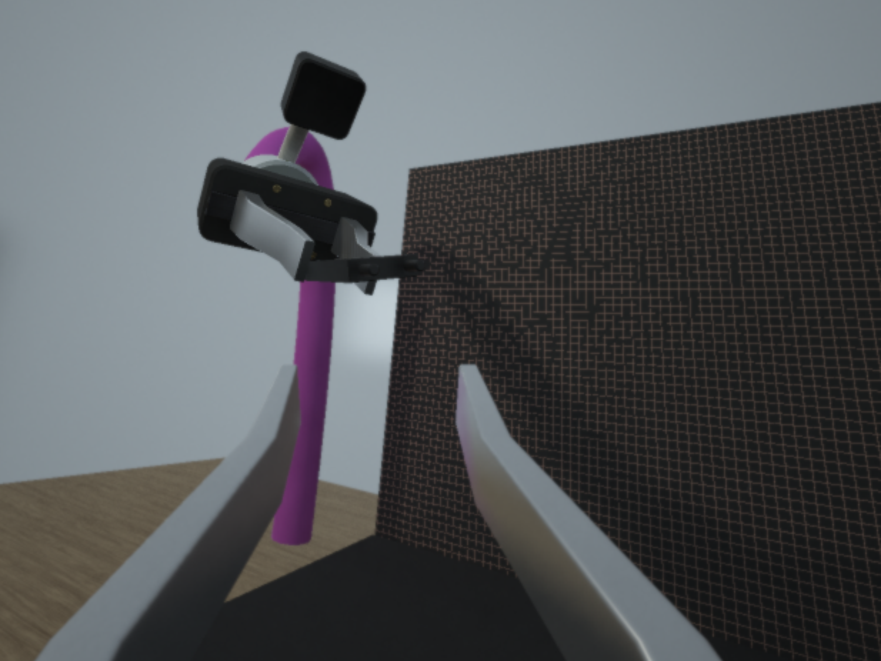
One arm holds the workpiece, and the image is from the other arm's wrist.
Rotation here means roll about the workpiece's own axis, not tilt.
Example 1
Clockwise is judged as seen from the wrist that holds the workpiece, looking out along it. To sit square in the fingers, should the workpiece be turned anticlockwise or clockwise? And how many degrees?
anticlockwise, 16°
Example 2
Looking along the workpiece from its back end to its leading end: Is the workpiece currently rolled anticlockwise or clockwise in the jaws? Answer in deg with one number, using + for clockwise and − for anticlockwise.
16
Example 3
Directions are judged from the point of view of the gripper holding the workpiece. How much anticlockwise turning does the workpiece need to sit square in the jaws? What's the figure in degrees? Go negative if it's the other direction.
16
